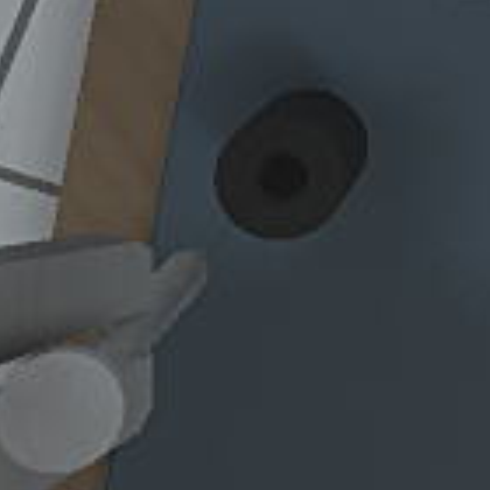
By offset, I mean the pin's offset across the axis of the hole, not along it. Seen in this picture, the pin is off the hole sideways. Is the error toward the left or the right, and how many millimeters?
Toward the right, 1.7 mm
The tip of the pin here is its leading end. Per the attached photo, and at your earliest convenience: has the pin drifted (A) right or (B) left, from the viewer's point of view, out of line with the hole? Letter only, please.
A
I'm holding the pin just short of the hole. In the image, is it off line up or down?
up
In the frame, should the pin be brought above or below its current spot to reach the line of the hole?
Below
